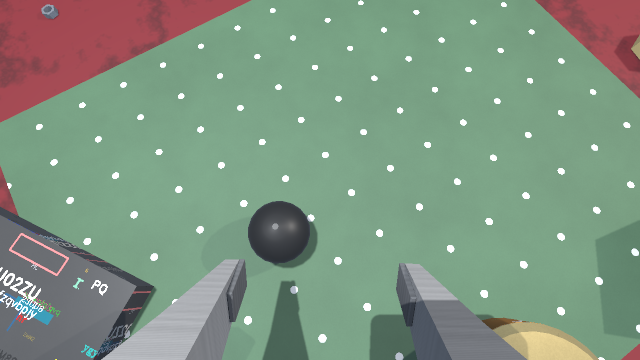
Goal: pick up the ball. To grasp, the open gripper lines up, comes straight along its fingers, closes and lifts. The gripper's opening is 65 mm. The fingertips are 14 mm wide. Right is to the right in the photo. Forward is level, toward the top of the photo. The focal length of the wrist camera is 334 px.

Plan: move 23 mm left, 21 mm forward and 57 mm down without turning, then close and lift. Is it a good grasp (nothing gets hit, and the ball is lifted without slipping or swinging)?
Yes.

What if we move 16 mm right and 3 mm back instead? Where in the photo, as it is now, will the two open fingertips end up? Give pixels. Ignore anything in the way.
(283, 279) and (435, 283)

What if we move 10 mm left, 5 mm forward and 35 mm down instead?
(243, 264) and (364, 267)

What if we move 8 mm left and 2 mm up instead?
(226, 272) and (379, 275)

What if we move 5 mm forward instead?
(247, 260) and (396, 263)
